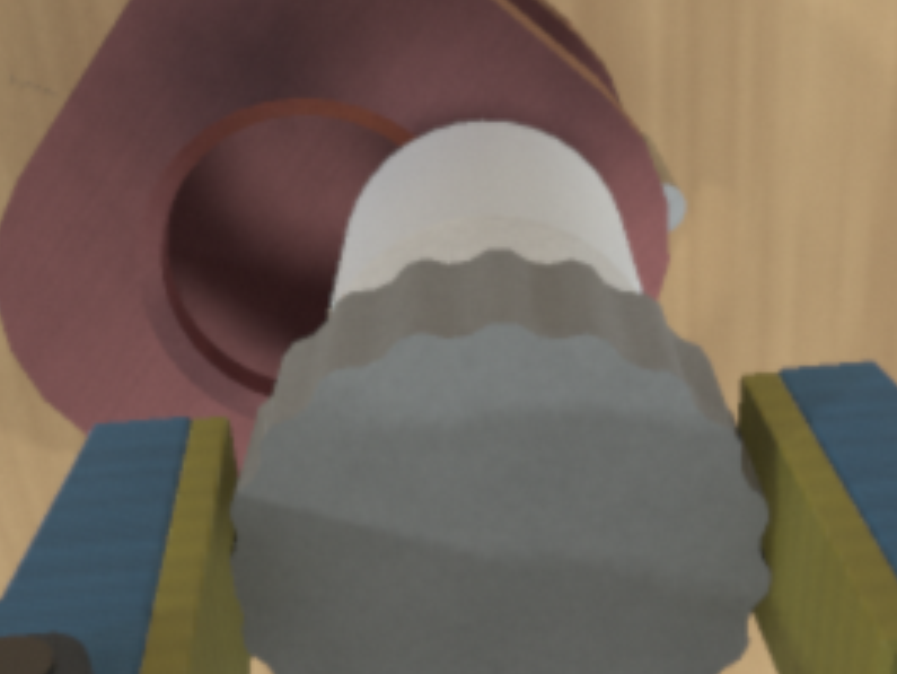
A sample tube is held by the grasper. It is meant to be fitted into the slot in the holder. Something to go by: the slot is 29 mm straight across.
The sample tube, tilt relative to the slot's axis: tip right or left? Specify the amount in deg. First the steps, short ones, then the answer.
Tip at (483, 260)
50 mm back along its center line: (494, 530)
If it were straight, that would be at (526, 540)
The difference has a component of 32.7 px left
At about 15.6 px/mm, that's 32.7 / 15.6 = 2.1 mm
Its rear end leans asin(2.1 / 50) = 2° that way, so its tip points right
Final answer: 2 degrees right
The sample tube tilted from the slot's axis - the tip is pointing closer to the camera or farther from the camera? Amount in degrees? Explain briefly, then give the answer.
If it were straight, the sample tube would be seen about 21° from end-on
It's seen about 20° from end-on
Its rear end leans 21 - 20 = 1° closer to the camera, so its tip points farther from the camera
Final answer: 1 degree farther
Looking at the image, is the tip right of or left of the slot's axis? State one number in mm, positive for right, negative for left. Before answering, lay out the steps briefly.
Tip at (483, 260), slot at (311, 276)
Gap along the axis ≈ 0.7 mm
Pushed straight in, it lands at (483, 258)
Its miss has a component of 172.4 px right
Scale that way ≈ 10.55 px/mm
Offset = 172.4 / 10.55 = 16.3 mm
Final answer: 16.3
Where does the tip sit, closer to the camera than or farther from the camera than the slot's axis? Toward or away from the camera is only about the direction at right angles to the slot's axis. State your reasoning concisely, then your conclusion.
Tip at (483, 260), slot at (311, 276)
Gap along the axis ≈ 0.7 mm
Pushed straight in, it lands at (483, 258)
Its miss has a component of 17.4 px closer to the camera
Scale that way ≈ 10.14 px/mm
Offset = 17.4 / 10.14 = 1.7 mm
Final answer: Closer
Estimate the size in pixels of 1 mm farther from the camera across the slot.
10.1
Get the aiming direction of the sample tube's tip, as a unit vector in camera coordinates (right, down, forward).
[0.03, -0.54, 0.84]
